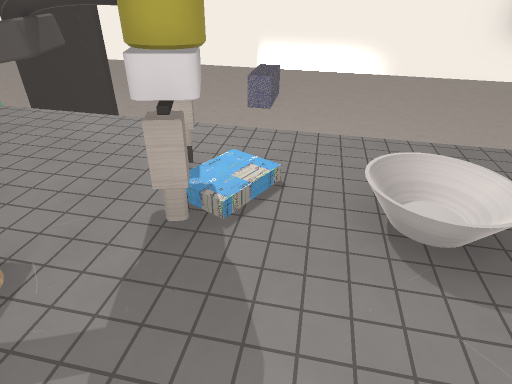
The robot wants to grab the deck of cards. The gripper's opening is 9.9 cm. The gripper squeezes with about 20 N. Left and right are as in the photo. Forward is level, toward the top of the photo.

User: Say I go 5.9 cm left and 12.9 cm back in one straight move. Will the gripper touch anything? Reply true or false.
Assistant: false
